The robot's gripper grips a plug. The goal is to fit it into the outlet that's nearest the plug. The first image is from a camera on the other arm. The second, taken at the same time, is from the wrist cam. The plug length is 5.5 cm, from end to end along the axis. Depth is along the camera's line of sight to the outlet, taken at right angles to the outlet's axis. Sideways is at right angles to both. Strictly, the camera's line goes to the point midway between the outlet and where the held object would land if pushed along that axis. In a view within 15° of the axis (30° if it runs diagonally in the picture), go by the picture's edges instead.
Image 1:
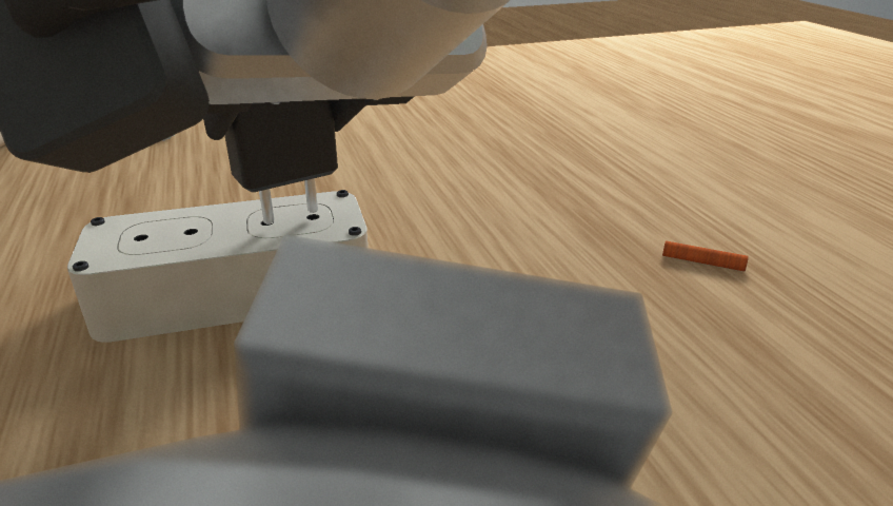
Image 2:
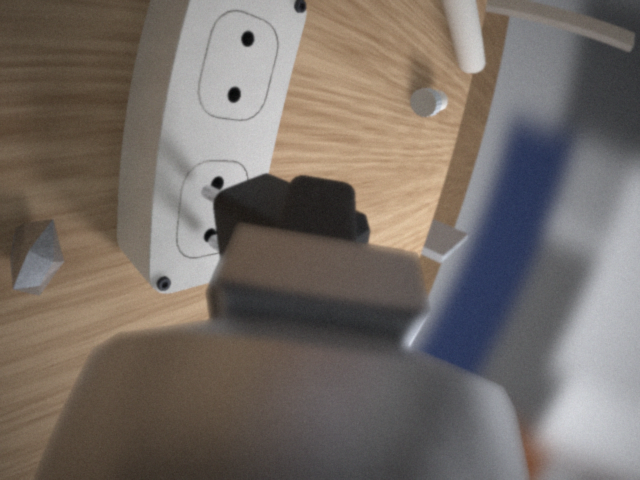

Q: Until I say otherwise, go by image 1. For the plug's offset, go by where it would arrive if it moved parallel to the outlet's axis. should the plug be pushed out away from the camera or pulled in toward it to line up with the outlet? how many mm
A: pushed out away from the camera, 4.1 mm
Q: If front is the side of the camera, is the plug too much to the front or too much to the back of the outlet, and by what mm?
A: Too much to the front, 4.1 mm.
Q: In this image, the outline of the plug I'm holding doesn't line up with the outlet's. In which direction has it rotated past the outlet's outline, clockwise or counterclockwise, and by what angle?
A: Counterclockwise, 17°.
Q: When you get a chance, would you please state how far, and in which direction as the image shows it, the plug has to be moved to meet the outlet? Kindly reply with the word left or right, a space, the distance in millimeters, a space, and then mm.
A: left 0.6 mm
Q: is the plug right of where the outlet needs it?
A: yes
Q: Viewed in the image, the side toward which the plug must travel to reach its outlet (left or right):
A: Left
